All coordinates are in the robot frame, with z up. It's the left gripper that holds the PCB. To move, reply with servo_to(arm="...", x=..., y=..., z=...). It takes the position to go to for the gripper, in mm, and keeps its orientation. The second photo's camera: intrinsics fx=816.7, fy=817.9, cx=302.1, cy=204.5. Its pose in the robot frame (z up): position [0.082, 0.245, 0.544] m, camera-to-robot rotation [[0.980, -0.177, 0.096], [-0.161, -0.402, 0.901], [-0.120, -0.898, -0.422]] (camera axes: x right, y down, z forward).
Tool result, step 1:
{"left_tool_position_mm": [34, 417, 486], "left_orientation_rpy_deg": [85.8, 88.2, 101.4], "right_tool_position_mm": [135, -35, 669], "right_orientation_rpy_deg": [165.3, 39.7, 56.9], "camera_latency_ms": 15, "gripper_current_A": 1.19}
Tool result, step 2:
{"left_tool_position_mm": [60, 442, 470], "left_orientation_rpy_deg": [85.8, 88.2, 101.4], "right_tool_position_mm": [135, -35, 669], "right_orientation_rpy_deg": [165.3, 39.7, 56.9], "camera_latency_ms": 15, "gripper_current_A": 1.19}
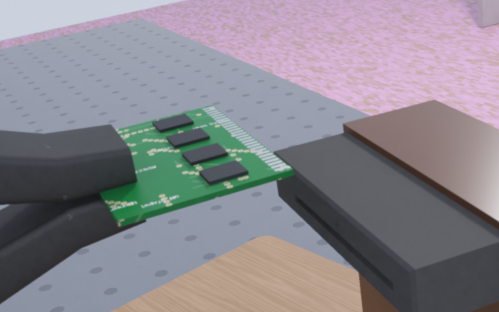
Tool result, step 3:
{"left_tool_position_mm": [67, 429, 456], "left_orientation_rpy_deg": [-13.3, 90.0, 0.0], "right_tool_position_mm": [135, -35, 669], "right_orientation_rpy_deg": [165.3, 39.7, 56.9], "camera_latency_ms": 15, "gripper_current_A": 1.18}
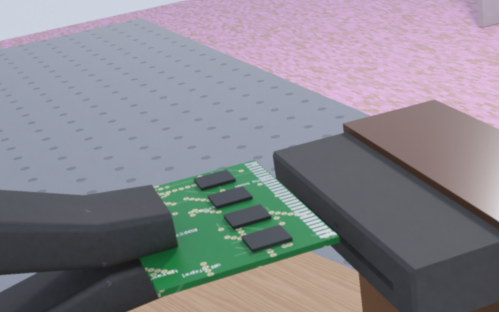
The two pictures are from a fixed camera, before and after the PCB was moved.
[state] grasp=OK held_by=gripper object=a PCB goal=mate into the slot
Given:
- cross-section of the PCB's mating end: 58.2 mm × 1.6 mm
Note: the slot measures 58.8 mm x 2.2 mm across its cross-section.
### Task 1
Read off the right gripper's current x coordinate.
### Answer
135 mm
